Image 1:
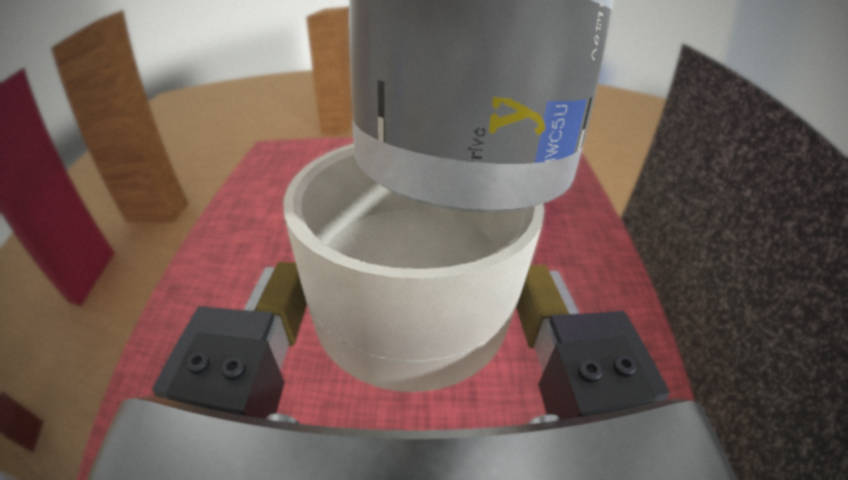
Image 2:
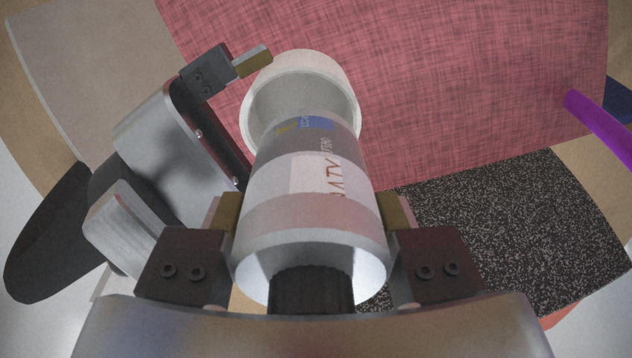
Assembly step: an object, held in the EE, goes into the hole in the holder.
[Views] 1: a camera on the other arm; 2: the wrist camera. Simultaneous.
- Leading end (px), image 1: [464, 157]
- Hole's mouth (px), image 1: [414, 185]
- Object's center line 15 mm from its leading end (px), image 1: [472, 86]
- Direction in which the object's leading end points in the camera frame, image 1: [-0.04, 0.78, 0.63]
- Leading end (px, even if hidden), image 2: [309, 151]
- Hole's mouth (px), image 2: [300, 125]
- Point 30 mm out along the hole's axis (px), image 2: [297, 165]
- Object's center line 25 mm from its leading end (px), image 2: [309, 188]
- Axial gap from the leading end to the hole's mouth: 7.1 mm
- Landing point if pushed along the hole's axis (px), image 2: [309, 143]
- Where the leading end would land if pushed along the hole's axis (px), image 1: [461, 187]
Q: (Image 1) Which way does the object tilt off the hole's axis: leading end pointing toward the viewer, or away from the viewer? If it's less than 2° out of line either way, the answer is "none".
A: none
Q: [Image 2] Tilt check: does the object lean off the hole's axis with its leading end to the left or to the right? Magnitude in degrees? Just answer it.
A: 0°
